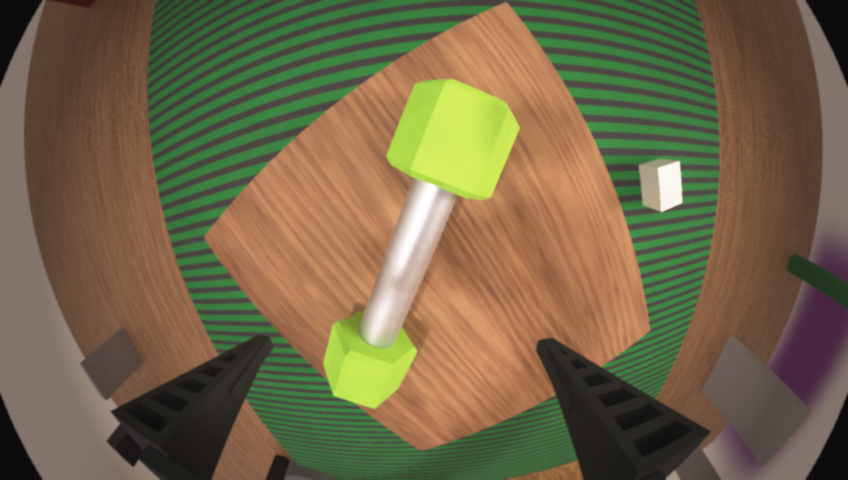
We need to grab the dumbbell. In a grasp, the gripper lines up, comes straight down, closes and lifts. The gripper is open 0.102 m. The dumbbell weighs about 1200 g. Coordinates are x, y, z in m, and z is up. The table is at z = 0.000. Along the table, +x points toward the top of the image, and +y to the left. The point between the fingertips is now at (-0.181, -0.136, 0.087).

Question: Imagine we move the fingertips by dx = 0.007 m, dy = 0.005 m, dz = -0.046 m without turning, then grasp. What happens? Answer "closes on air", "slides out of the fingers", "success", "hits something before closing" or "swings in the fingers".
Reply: closes on air
